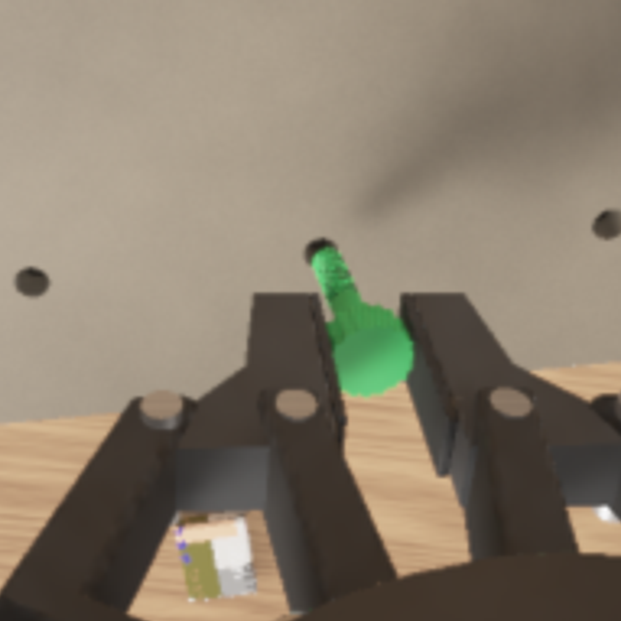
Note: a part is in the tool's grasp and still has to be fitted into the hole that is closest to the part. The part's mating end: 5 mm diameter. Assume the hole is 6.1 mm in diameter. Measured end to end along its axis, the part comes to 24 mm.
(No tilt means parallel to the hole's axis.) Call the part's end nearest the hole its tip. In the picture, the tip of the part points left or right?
left
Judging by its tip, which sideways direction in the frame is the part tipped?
Left
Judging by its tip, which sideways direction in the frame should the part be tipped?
Right
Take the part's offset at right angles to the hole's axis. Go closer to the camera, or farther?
Farther.
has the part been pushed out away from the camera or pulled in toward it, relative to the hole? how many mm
pulled in toward the camera, 3 mm
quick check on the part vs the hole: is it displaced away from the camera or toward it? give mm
toward the camera, 3 mm
